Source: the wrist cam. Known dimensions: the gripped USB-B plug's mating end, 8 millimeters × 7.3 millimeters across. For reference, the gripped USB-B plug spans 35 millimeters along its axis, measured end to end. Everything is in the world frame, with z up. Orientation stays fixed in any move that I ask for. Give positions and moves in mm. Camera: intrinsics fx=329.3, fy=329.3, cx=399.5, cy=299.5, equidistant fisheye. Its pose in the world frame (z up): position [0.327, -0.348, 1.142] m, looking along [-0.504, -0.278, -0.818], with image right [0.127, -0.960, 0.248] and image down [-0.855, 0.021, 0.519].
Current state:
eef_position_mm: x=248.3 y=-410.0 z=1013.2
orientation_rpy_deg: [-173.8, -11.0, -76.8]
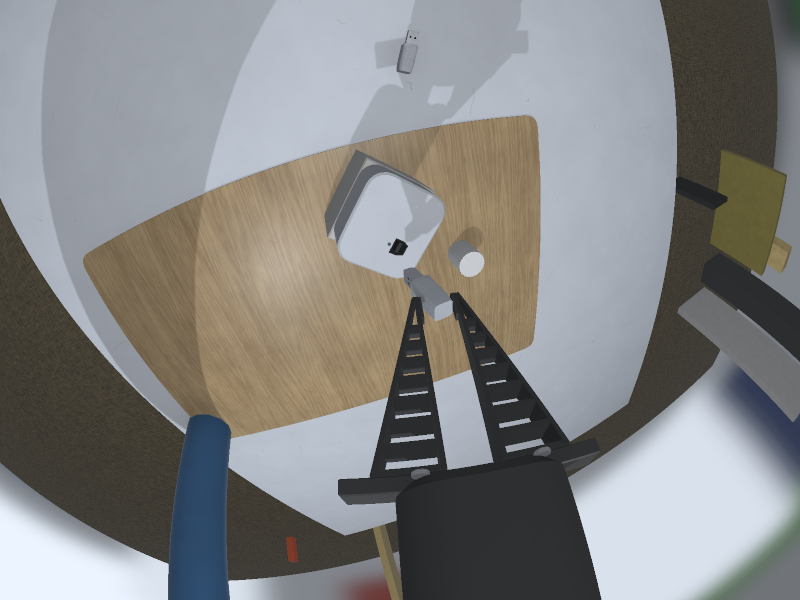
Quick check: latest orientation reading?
[-173.8, -11.0, -76.8]
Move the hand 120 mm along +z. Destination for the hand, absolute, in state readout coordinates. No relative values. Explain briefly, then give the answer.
Now at x=248.3 y=-410.0 z=1013.2
Move by x=0.0 y=0.0 z=120.0
x: 248.3 + 0.0 = 248.3
y: -410.0 + 0.0 = -410.0
z: 1013.2 + 120.0 = 1133.2
Final answer: x=248.3 y=-410.0 z=1133.2
